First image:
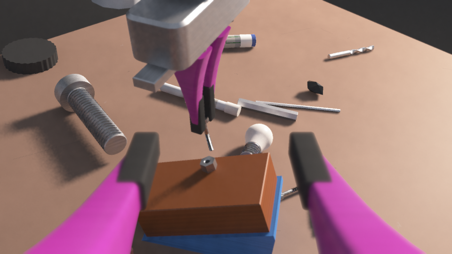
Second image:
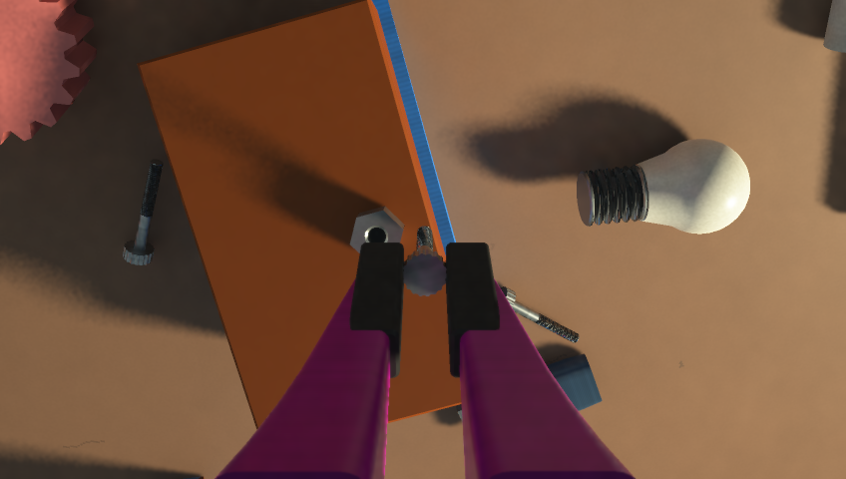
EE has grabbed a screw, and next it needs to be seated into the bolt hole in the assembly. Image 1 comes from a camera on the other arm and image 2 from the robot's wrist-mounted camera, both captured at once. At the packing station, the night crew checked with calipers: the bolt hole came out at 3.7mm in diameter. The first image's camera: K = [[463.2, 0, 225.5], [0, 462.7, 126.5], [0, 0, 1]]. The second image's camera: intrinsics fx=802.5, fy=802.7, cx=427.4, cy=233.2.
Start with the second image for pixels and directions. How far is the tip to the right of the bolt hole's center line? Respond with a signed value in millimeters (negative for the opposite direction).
9.4

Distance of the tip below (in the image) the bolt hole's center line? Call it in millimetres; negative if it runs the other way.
-1.1

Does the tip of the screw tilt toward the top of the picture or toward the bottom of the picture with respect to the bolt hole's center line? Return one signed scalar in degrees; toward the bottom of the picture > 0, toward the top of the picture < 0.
-5

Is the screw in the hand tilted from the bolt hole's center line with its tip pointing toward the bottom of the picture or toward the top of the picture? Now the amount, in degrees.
up, 5°

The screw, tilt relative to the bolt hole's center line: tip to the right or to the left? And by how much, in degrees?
0°

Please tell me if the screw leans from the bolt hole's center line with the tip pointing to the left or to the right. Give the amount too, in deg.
0°

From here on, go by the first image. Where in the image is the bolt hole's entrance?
(207, 161)

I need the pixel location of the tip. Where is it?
(211, 149)

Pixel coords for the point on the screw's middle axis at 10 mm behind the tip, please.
(208, 138)

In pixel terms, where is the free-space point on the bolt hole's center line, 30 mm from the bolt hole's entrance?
(193, 125)

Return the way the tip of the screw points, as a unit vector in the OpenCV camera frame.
[0.19, 0.78, 0.59]

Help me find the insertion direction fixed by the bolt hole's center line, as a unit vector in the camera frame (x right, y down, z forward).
[0.27, 0.79, 0.55]

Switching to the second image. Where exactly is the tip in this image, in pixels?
(424, 233)

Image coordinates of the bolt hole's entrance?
(376, 237)

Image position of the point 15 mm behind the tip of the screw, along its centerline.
(424, 254)

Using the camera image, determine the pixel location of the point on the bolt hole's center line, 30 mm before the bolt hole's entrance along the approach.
(364, 268)

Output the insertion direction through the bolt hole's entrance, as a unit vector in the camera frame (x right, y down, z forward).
[0.00, -0.16, 0.99]

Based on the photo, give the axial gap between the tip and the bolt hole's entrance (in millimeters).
1.8 mm

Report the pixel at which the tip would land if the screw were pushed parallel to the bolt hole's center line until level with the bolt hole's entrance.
(424, 231)

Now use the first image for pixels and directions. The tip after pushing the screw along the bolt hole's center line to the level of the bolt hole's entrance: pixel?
(212, 151)
